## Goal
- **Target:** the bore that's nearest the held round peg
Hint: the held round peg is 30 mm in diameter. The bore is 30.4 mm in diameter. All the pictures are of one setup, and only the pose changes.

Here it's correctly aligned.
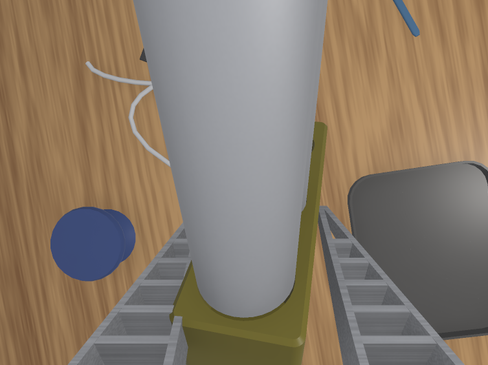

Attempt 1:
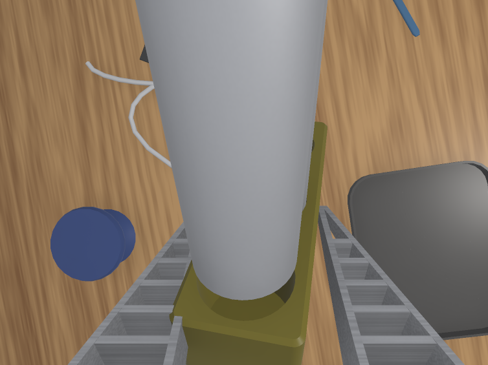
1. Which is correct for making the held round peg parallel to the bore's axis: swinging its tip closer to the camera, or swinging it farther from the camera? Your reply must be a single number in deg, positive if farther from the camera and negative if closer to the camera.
-0.2
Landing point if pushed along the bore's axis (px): [246, 274]
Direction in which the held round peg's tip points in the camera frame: [0.01, 0.74, 0.67]

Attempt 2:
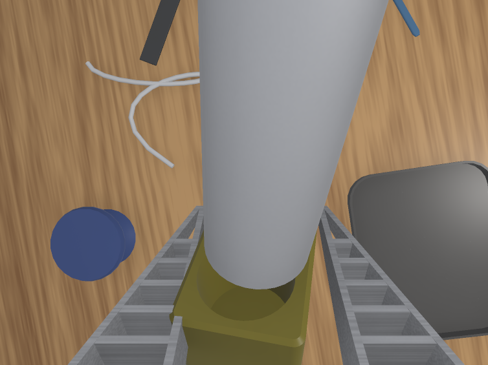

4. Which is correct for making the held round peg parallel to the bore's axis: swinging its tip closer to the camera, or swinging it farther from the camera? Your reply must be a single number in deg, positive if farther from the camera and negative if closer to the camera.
-2.0
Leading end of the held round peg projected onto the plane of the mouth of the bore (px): [257, 269]
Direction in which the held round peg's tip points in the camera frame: [-0.08, 0.72, 0.69]

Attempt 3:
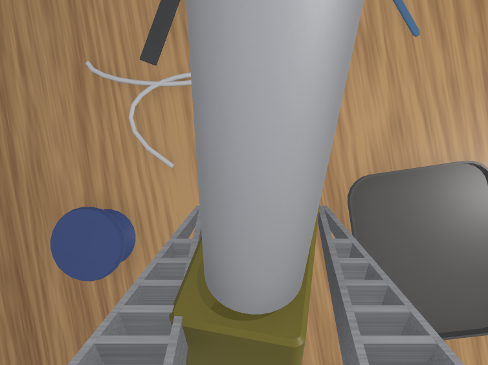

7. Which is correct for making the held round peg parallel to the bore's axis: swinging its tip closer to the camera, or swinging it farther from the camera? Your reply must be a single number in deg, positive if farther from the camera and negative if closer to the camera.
+2.4
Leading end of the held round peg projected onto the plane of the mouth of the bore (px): [254, 273]
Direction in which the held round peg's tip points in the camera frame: [-0.05, 0.77, 0.64]

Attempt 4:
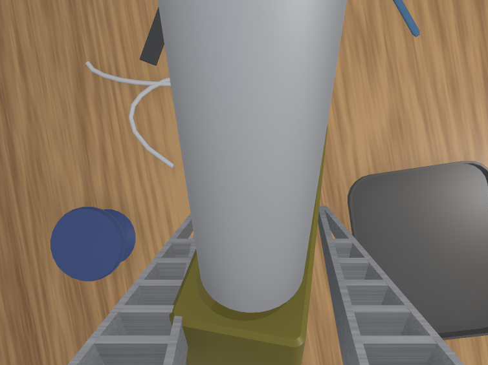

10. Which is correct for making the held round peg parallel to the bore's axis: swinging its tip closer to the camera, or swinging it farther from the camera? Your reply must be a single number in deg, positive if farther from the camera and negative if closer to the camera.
+1.3
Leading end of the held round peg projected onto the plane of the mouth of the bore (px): [252, 280]
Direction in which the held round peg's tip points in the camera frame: [-0.01, 0.76, 0.65]
